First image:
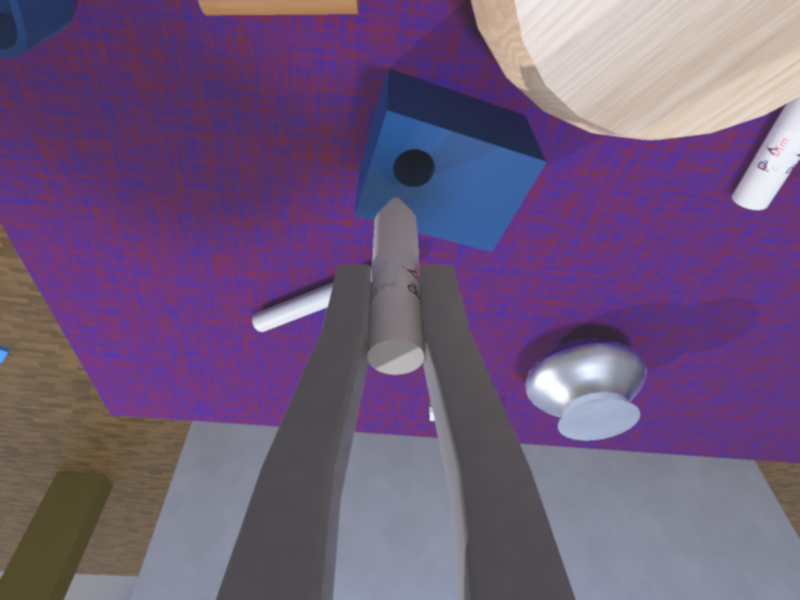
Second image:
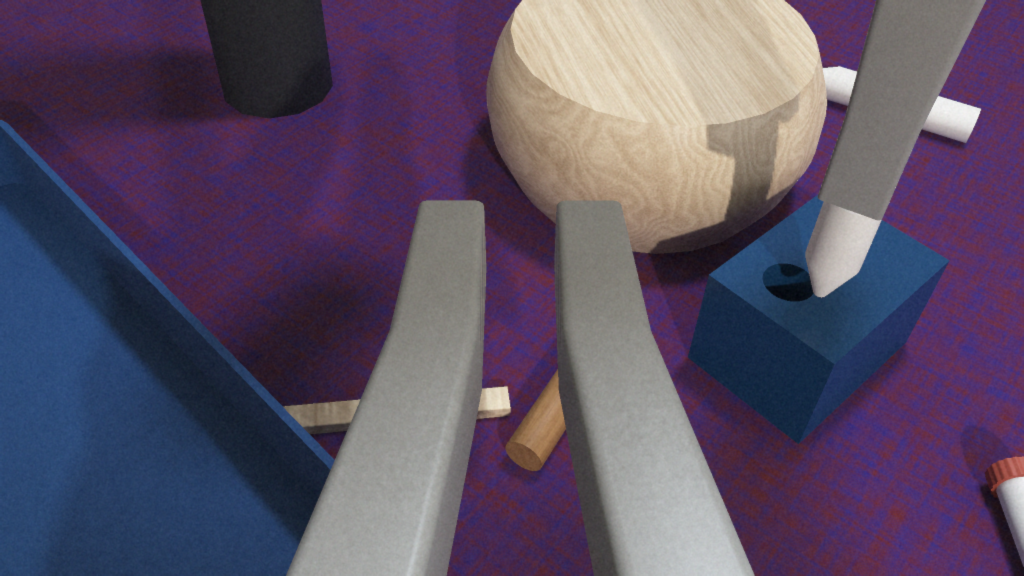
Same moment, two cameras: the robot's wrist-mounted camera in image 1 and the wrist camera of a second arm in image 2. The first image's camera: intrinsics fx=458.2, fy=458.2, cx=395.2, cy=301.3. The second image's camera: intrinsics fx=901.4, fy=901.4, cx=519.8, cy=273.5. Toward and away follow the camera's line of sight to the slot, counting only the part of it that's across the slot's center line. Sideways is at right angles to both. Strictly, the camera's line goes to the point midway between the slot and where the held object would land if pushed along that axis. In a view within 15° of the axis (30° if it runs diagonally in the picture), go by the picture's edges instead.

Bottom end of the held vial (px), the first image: (395, 201)
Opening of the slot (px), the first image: (414, 168)
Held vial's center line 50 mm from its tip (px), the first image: (395, 294)
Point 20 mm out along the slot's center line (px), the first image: (415, 198)
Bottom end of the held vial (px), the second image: (819, 292)
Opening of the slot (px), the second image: (788, 282)
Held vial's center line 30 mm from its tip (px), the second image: (850, 215)
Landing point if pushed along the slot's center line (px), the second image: (813, 309)
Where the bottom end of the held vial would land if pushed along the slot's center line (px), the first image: (395, 191)
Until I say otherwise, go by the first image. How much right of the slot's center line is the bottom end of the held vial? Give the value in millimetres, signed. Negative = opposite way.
-7.2
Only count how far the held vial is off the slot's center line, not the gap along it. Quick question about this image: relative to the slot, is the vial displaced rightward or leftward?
It's displaced leftward.
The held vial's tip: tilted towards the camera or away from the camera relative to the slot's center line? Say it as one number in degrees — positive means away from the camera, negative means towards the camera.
0
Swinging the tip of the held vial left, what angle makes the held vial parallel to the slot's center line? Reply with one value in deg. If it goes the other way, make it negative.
0
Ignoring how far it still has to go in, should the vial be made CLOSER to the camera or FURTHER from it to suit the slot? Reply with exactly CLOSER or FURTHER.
CLOSER
